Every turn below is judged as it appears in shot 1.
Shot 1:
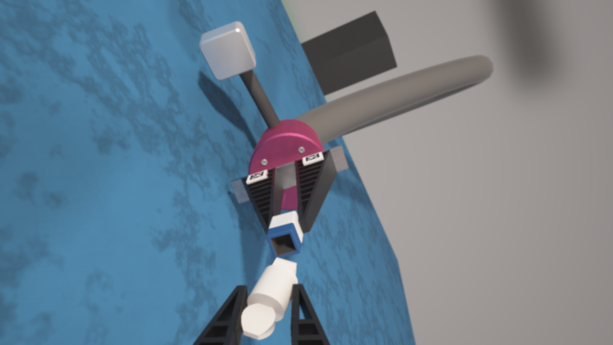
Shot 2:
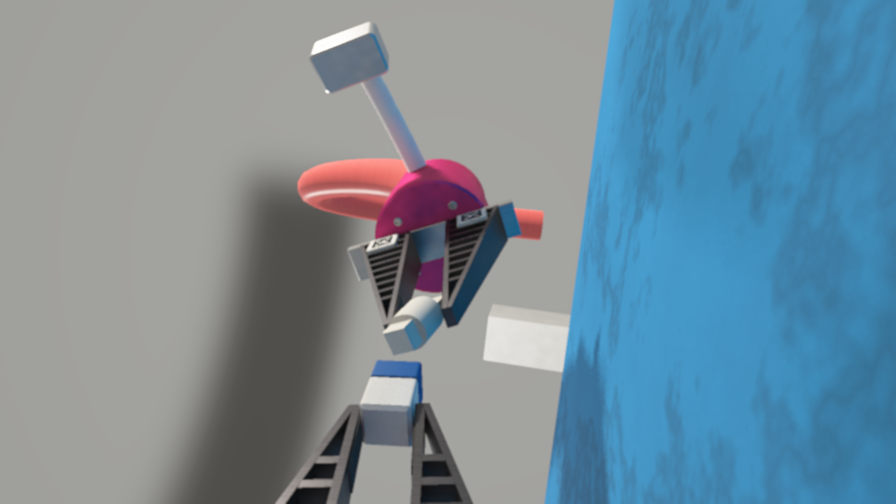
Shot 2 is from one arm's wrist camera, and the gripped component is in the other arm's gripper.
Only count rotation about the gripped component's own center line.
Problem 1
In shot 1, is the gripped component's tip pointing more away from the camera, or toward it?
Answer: away
